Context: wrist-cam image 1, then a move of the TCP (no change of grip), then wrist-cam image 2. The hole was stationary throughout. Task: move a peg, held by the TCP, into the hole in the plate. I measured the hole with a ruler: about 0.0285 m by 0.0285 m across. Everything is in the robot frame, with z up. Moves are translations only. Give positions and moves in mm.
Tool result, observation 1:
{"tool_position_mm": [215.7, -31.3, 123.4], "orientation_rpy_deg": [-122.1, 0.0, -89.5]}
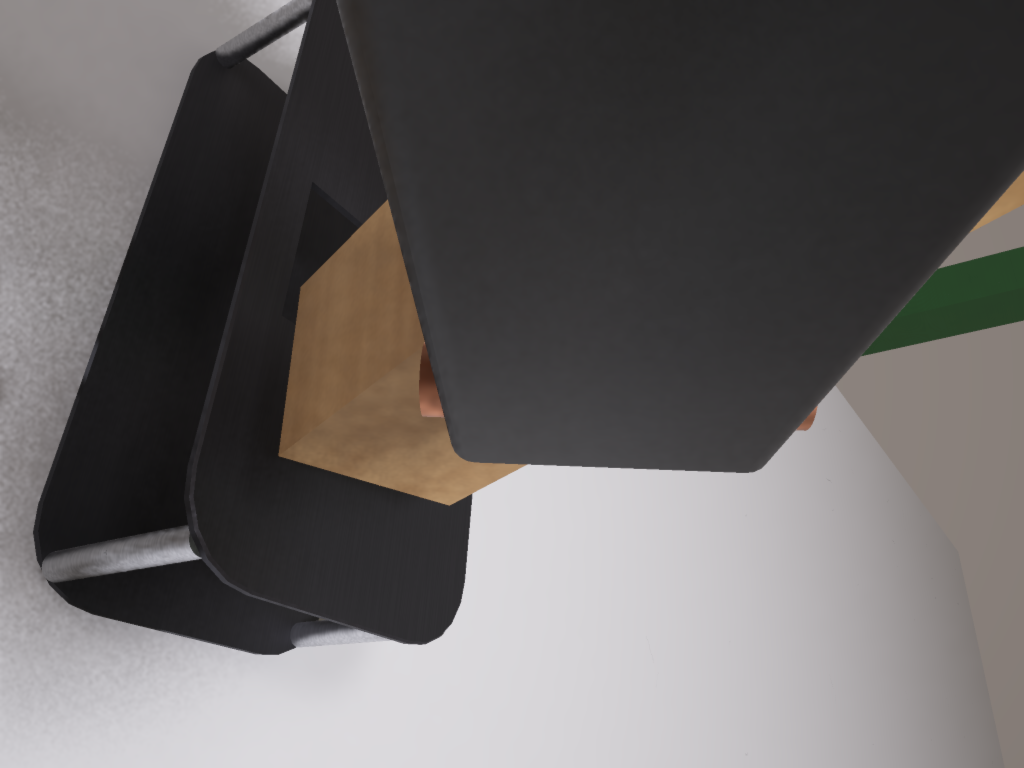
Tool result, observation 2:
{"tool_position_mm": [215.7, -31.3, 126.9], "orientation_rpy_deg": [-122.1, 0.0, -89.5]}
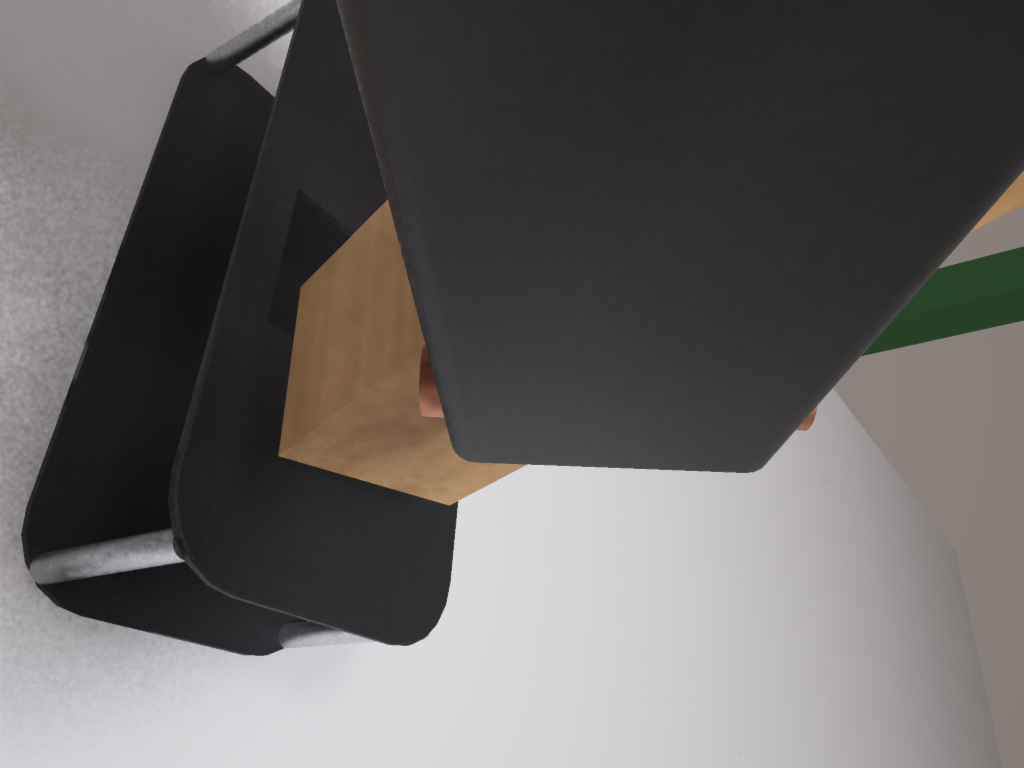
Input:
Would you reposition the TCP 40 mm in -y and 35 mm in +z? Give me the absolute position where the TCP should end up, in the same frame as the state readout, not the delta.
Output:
[215.7, -71.3, 161.9]
